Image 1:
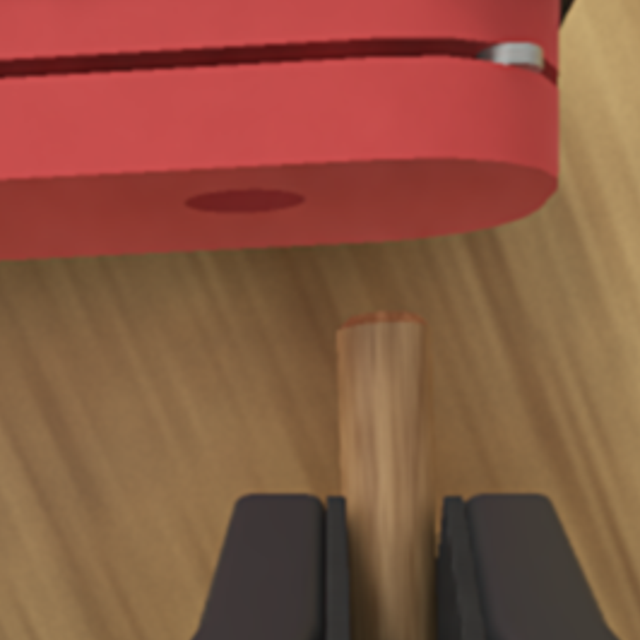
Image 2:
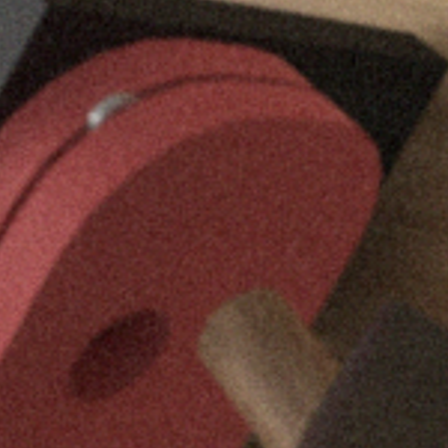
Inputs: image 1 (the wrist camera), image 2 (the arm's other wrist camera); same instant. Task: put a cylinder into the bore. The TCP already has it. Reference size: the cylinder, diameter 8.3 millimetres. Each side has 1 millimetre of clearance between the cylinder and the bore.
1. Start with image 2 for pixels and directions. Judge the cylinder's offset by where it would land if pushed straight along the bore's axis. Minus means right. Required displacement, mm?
9.1 mm
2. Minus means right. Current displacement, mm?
-9.1 mm
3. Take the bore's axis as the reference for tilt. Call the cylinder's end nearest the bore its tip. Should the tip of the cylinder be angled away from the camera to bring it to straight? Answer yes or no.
no
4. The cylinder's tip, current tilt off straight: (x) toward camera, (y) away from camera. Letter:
y
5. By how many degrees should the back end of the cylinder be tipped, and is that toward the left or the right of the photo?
3.2°, toward the right.
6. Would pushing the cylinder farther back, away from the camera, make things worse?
No
